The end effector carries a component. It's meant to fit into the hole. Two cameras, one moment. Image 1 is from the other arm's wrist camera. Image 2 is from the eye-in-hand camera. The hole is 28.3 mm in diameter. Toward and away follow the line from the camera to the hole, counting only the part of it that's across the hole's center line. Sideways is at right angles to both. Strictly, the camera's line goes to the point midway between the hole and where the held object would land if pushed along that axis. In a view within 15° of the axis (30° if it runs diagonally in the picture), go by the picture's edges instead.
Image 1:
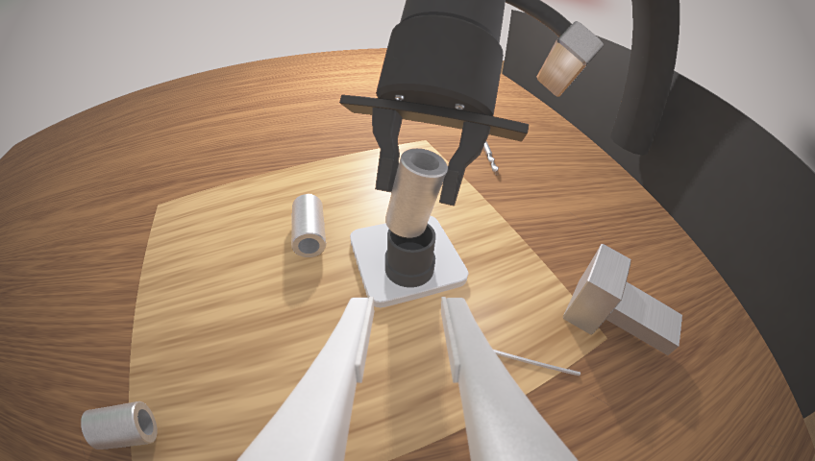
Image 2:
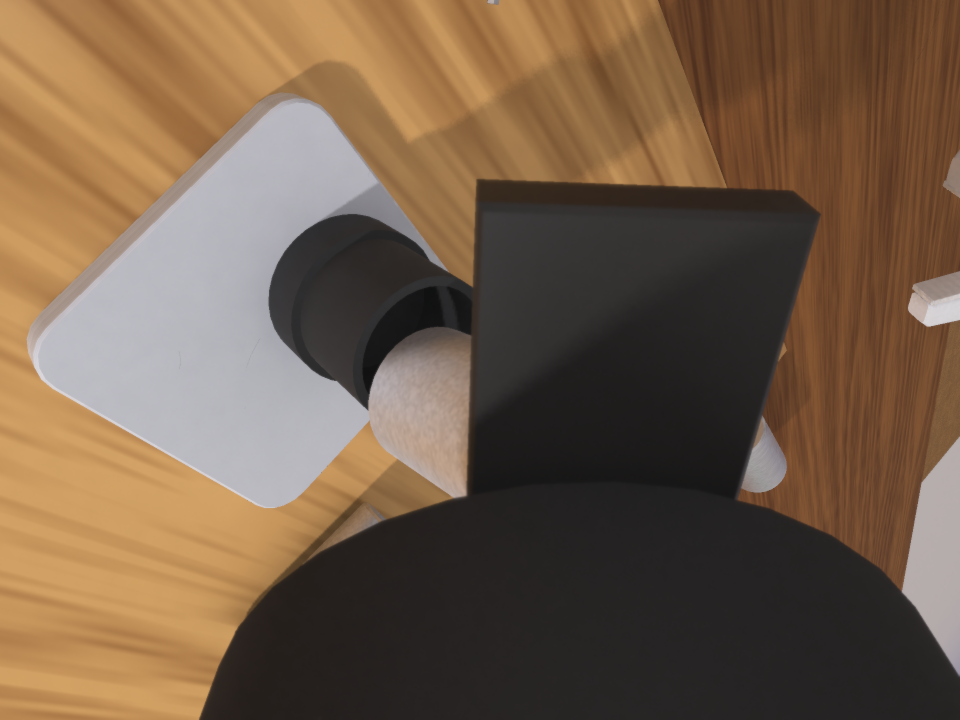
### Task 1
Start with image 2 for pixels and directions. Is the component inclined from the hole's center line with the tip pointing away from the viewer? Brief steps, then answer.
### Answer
Tip at [430, 395]
10 mm back along its center line: [460, 410]
If it were straight, that would be at [460, 420]
The difference has a component of 5.0 px toward the viewer
At about 3.52 px/mm, that's 5.0 / 3.52 = 1.4 mm
Its rear end leans asin(1.4 / 10) = 8° that way, so its tip points away from the viewer
Answer: Yes
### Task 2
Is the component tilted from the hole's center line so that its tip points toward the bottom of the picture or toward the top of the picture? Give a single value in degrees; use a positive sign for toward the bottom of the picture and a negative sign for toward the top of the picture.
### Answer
8
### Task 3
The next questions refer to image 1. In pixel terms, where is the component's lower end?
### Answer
[405, 221]
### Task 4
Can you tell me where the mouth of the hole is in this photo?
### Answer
[411, 234]
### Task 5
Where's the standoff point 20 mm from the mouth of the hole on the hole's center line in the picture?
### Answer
[413, 211]
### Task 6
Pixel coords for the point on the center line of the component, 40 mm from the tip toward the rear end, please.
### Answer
[420, 174]
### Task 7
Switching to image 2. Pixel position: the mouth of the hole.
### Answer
[424, 352]
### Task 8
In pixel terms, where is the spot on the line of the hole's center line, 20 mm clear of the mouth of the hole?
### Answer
[485, 398]
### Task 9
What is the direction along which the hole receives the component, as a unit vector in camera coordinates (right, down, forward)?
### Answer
[-0.61, -0.43, 0.67]
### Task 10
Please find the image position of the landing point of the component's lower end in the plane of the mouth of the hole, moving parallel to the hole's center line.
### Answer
[411, 379]
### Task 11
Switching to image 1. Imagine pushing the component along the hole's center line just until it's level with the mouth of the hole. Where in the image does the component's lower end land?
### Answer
[405, 229]
